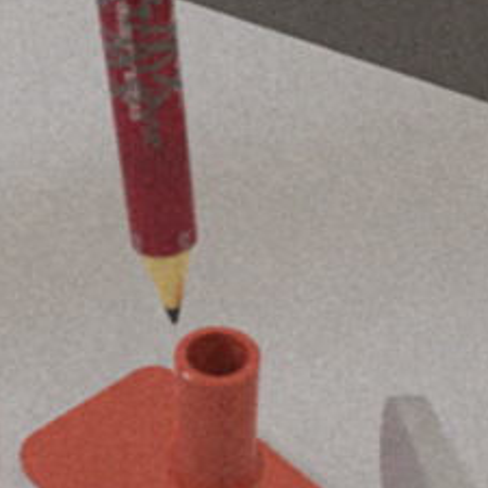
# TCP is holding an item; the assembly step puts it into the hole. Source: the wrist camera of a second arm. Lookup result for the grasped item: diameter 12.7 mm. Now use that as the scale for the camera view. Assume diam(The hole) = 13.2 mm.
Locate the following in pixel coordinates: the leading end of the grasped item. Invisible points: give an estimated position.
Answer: (174, 322)

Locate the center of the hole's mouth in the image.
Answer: (217, 354)

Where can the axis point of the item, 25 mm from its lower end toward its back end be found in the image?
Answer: (161, 216)

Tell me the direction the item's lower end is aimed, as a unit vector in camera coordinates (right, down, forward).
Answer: [0.09, 0.82, 0.56]

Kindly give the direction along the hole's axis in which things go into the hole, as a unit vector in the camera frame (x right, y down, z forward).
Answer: [0.00, 0.79, 0.62]

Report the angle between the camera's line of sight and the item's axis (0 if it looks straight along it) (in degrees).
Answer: 52

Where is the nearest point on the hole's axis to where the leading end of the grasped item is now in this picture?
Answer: (217, 322)

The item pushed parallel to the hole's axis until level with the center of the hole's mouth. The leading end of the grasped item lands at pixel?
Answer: (175, 354)

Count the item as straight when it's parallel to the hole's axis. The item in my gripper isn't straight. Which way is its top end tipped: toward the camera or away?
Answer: Away from the camera.

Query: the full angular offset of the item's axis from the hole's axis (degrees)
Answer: 6
